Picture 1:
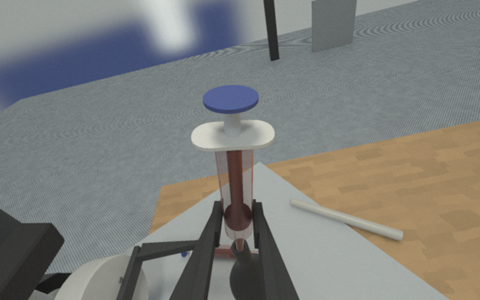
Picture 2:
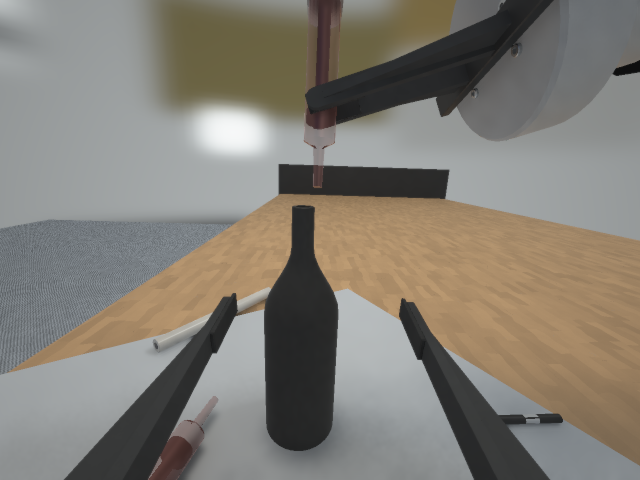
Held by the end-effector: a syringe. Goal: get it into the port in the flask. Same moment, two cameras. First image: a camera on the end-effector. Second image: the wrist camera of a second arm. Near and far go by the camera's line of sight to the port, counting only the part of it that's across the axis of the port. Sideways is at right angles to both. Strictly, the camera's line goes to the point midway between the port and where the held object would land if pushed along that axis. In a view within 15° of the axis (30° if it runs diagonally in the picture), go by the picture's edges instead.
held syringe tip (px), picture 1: (240, 248)
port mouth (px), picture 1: (239, 245)
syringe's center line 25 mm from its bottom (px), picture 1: (238, 226)
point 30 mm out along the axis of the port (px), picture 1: (229, 221)
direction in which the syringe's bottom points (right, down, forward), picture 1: [0.03, 0.77, 0.64]
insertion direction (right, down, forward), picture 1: [0.21, 0.75, 0.62]
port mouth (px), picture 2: (303, 206)
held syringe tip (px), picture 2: (317, 187)
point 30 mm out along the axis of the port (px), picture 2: (304, 144)
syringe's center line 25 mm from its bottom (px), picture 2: (319, 136)
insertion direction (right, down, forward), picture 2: [-0.03, 0.97, 0.25]
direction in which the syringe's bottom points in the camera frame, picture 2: [-0.04, 1.00, 0.07]
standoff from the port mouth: 9.8 mm
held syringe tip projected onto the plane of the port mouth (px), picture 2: (316, 206)
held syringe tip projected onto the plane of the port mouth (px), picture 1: (243, 255)

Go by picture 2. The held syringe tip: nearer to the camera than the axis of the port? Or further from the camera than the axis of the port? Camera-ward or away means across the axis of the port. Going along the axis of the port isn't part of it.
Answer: further

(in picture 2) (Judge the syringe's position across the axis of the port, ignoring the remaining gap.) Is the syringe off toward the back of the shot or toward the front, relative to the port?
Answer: Toward the back

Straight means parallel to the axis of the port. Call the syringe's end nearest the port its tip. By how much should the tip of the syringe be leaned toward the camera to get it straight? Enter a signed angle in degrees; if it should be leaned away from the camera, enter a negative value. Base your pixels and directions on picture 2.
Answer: -10°

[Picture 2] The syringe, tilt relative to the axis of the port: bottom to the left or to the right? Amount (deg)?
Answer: 1 deg left

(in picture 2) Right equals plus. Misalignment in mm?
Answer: 6.9 mm

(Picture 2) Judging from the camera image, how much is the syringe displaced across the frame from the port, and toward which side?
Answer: 6.9 mm toward the right

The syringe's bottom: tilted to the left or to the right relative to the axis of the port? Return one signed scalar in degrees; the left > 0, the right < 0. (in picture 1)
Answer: 9

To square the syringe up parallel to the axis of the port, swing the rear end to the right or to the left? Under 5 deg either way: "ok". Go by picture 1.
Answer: left
